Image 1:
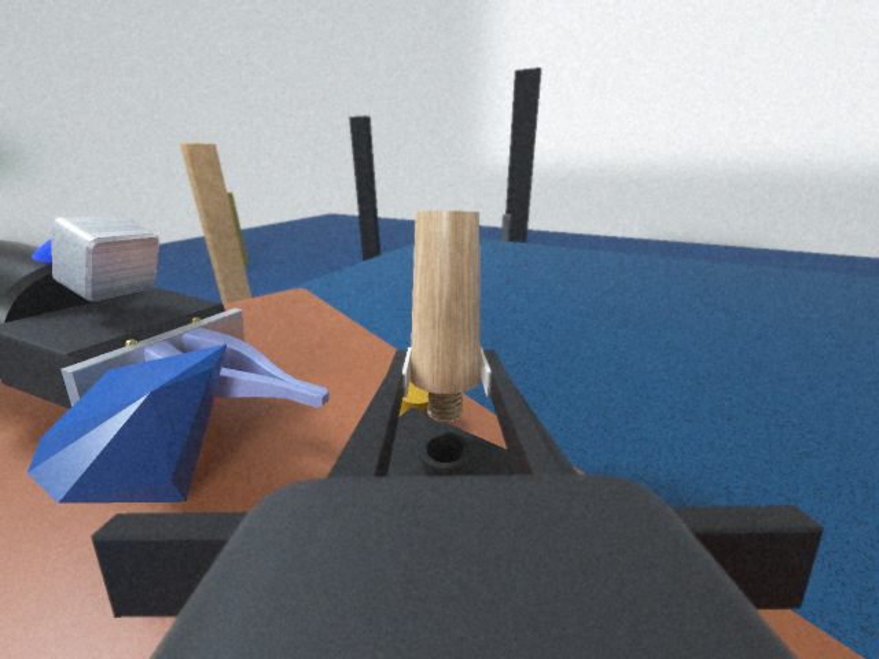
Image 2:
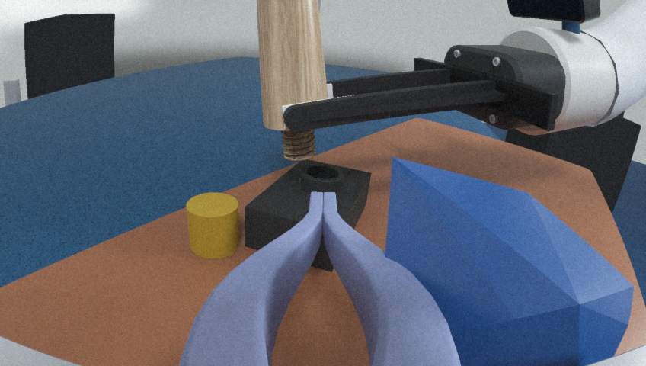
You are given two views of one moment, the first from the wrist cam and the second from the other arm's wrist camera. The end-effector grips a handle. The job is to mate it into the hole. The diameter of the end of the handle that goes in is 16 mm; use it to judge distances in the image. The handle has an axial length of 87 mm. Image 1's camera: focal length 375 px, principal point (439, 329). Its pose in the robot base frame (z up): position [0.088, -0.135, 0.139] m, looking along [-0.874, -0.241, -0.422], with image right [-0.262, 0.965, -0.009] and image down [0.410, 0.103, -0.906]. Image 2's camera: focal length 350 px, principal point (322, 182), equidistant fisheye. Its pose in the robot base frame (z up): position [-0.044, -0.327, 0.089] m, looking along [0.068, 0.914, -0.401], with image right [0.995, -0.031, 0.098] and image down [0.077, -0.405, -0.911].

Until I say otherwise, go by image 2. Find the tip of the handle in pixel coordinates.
(299, 155)
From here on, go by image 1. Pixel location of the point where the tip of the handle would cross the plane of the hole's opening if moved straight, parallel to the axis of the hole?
(445, 429)
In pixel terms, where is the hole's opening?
(445, 448)
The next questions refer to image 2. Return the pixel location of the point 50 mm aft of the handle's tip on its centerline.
(290, 49)
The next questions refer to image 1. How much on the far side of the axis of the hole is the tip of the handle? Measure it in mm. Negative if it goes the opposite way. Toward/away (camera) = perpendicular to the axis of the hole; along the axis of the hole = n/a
12.1
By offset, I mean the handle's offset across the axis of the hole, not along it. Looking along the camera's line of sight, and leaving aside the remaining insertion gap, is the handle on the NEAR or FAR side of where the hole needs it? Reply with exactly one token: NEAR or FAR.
FAR
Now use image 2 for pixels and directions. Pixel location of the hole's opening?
(322, 172)
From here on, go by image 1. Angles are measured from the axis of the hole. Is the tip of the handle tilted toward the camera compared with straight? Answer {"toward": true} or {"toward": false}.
{"toward": true}
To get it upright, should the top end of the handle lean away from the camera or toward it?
toward
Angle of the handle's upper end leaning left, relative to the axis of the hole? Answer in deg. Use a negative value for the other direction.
-1
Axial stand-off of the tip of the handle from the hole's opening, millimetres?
9.1 mm
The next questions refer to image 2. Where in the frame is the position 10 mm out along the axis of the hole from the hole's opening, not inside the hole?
(324, 153)
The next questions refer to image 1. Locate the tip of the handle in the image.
(444, 413)
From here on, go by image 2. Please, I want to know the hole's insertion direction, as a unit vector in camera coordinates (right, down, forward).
[-0.10, 0.91, 0.40]
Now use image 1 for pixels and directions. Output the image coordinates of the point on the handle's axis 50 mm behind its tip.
(446, 304)
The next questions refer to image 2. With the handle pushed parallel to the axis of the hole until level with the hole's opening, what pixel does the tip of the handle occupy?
(298, 172)
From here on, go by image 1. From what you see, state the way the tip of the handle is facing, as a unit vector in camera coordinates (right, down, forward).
[-0.01, 0.96, 0.27]
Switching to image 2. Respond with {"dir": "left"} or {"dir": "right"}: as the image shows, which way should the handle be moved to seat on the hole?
{"dir": "right"}
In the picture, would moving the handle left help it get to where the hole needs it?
No
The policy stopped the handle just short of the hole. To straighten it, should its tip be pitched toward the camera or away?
Its tip should be pitched toward the camera.
